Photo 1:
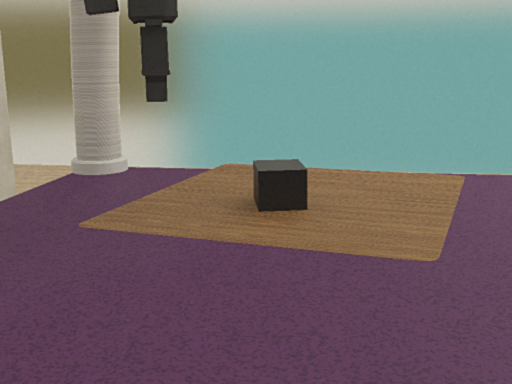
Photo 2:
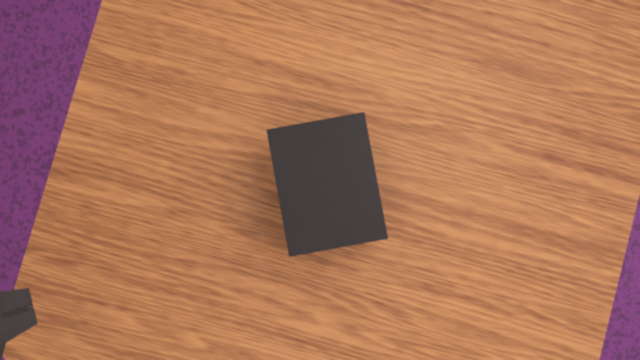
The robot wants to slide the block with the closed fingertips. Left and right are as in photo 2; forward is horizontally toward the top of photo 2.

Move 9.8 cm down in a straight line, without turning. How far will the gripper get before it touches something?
All the way
